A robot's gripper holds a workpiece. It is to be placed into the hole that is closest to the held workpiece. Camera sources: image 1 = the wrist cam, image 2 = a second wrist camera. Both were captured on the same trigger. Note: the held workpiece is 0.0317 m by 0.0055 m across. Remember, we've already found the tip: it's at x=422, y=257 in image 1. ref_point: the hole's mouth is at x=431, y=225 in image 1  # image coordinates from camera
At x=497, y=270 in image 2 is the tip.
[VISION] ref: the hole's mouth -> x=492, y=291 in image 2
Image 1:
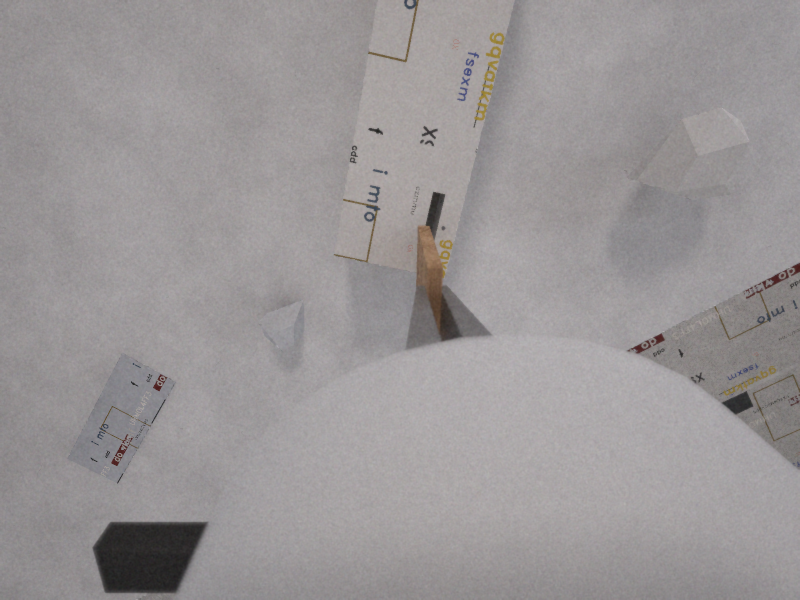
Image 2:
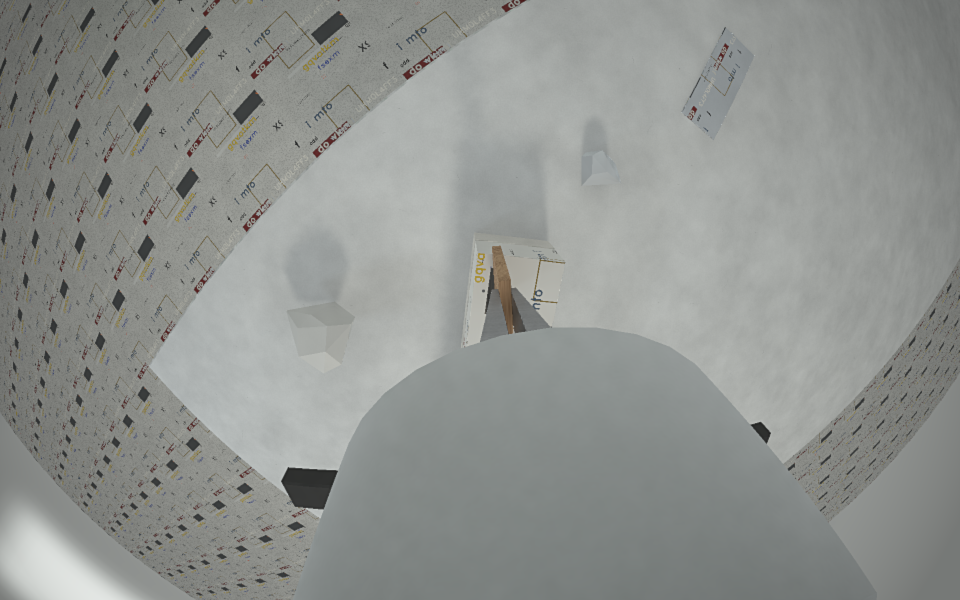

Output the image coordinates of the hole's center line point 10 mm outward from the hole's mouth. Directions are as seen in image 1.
x=432, y=229
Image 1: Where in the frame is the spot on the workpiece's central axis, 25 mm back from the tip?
x=425, y=272
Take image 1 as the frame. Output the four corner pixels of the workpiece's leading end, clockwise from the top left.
x=417, y=225, x=429, y=225, x=426, y=287, x=416, y=287
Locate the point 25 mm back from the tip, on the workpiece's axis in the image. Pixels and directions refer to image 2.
x=500, y=282
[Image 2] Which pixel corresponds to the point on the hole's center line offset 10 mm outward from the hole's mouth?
x=493, y=297
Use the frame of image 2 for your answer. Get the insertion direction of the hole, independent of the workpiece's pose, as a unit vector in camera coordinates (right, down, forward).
[-0.05, -0.38, 0.92]
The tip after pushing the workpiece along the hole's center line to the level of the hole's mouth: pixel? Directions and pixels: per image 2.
x=497, y=268
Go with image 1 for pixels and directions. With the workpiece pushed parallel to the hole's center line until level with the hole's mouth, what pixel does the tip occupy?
x=422, y=255
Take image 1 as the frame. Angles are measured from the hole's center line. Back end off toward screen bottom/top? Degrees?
Toward screen bottom, 2°
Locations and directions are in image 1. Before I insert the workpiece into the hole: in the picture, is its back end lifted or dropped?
Dropped
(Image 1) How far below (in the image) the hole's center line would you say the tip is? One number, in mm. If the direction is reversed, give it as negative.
15
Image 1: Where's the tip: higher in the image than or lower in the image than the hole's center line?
Lower
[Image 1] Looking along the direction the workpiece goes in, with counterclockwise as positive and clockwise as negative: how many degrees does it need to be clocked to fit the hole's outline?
-11°
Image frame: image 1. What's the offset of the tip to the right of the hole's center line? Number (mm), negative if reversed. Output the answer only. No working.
-4
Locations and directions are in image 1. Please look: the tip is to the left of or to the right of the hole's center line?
Left
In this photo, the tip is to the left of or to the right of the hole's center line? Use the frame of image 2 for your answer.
Right
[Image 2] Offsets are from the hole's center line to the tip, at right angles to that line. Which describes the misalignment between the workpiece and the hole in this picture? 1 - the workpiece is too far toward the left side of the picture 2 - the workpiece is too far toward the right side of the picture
2
